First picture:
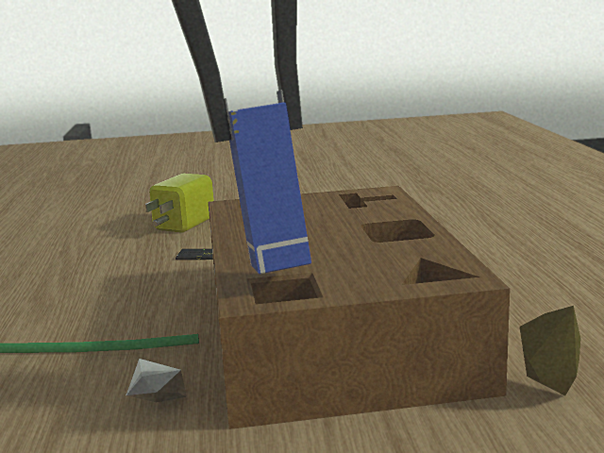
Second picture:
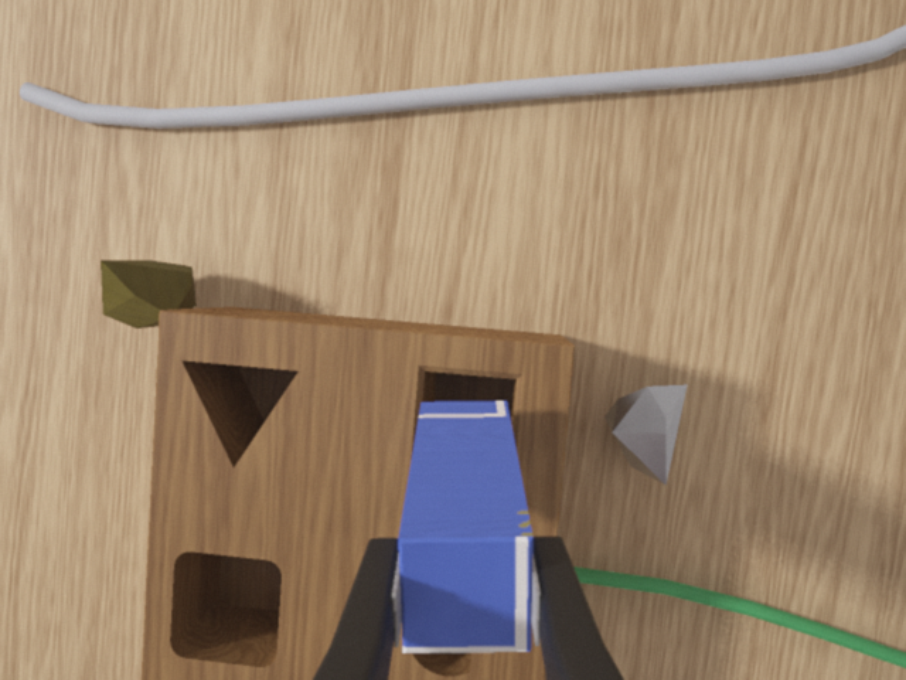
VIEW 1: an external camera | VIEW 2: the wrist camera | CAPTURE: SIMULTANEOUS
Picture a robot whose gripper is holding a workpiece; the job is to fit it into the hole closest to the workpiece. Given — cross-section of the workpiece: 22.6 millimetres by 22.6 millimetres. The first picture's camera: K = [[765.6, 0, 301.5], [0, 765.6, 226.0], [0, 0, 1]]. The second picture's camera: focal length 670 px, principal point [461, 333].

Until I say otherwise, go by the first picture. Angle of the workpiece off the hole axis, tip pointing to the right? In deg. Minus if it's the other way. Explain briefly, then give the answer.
Tip at [280, 265]
50 mm back along its center line: [261, 149]
If it were straight, that would be at [273, 150]
The difference has a component of 12.5 px to the left
At about 2.42 px/mm, that's 12.5 / 2.42 = 5.2 mm
Its rear end leans asin(5.2 / 50) = 6° that way, so its tip points to the right
=> +6
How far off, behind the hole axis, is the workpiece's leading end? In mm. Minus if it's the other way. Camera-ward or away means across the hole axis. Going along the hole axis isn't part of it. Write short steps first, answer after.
Tip at [280, 265], hole at [283, 287]
Gap along the axis ≈ 9.1 mm
Pushed straight in, it lands at [281, 285]
Its miss has a component of 2.9 px away from the viewer
Scale that way ≈ 0.87 px/mm
Offset = 2.9 / 0.87 = 3.3 mm
=> +3.3
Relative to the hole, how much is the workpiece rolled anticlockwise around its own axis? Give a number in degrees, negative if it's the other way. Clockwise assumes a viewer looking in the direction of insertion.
+5
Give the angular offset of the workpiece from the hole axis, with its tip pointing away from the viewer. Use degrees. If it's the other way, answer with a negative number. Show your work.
If it were straight, the workpiece would be seen about 70° from end-on
It's seen about 80° from end-on
Its rear end leans 80 - 70 = 10° away from the viewer, so its tip points toward the viewer
=> -10
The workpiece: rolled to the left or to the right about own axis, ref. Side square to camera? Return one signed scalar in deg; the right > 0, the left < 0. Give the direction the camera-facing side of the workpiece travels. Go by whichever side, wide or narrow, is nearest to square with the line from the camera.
+9
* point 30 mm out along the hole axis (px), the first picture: [279, 220]
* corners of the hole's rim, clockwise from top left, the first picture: [250, 279], [309, 274], [318, 296], [255, 302]
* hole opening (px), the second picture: [466, 421]
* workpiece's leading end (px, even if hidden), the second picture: [464, 440]
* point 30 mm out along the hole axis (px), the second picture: [458, 445]
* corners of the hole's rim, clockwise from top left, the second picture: [424, 371], [516, 380], [508, 471], [417, 462]
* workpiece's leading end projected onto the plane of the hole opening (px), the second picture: [466, 433]
